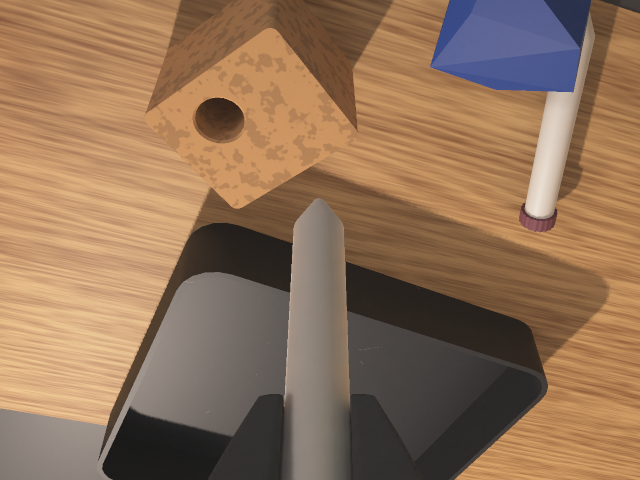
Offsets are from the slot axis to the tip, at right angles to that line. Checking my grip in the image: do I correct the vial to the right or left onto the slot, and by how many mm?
Left, 26.2 mm

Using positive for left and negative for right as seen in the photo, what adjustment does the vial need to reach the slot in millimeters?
+26.2 mm

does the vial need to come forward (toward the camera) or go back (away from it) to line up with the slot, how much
back, 12.5 mm

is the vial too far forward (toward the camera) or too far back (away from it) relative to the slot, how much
too far forward, 12.5 mm

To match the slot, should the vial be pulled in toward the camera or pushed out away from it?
Pushed out
